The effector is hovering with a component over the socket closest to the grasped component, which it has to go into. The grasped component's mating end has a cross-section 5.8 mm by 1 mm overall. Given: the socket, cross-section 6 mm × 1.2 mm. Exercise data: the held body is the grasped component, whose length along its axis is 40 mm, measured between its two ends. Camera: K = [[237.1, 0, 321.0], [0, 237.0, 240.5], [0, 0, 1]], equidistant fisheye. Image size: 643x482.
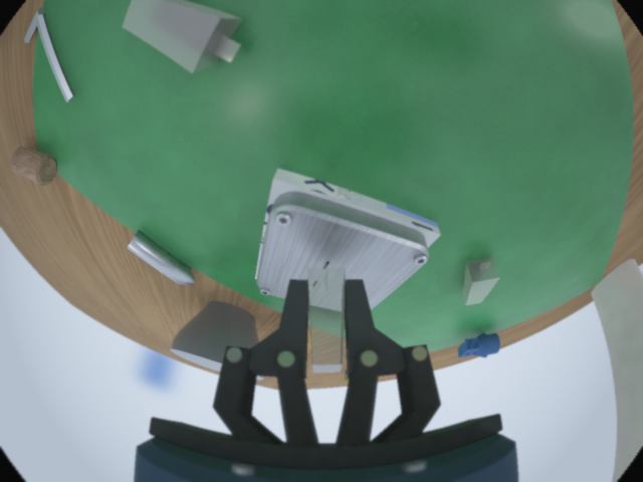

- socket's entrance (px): (326, 265)
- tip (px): (325, 267)
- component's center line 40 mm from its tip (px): (327, 368)
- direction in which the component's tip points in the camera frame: [0.00, -0.72, 0.70]
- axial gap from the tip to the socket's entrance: 2.4 mm
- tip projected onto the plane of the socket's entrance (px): (326, 262)

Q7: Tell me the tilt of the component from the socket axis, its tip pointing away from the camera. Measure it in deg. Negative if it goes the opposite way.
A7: 3.6

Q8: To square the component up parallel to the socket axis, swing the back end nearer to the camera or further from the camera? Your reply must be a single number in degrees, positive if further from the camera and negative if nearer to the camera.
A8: 3.6

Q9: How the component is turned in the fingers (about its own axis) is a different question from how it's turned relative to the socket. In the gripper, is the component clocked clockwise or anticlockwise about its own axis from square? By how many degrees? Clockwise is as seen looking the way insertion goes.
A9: Hard to tell from this view: somewhere between 19.0° clockwise and 11.0° anticlockwise. I'd look again from closer, or from another side.

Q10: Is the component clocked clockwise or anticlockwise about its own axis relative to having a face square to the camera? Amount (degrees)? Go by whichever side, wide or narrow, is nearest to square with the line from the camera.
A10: Hard to tell from this view: somewhere between 16.0° clockwise and 14.0° anticlockwise. I'd look again from closer, or from another side.

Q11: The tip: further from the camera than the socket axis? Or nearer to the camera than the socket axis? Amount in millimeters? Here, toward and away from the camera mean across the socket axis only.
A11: nearer, 1.7 mm

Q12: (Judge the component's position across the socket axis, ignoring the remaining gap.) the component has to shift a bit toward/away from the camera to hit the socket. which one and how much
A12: away, 1.7 mm

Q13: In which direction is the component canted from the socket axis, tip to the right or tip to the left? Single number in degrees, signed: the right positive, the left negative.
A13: -5.7

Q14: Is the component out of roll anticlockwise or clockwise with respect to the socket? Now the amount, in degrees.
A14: Hard to tell from this view: somewhere between 12.0° anticlockwise and 42.0° anticlockwise. A closer look or another angle would help.
